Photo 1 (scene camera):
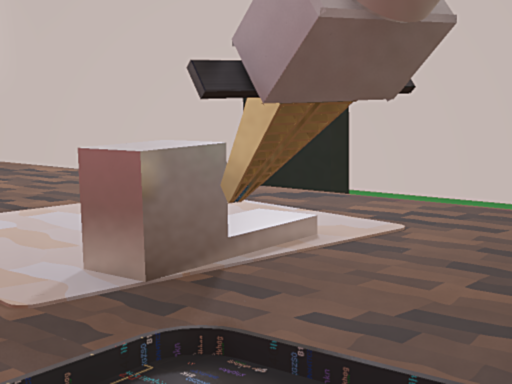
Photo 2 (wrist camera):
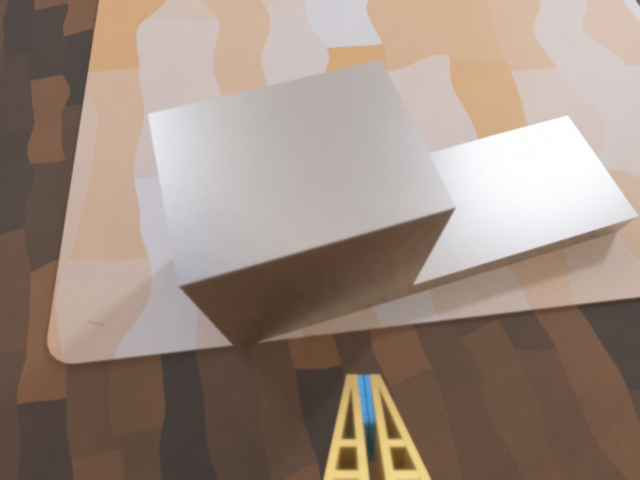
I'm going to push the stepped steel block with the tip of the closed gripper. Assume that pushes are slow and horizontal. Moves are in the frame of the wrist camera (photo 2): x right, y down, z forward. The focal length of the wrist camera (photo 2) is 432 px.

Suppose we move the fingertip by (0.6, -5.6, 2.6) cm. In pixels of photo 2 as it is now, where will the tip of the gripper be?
(371, 191)

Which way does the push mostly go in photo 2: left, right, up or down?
up

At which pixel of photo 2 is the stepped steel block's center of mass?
(347, 216)

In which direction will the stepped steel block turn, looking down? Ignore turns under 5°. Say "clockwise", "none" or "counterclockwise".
counterclockwise
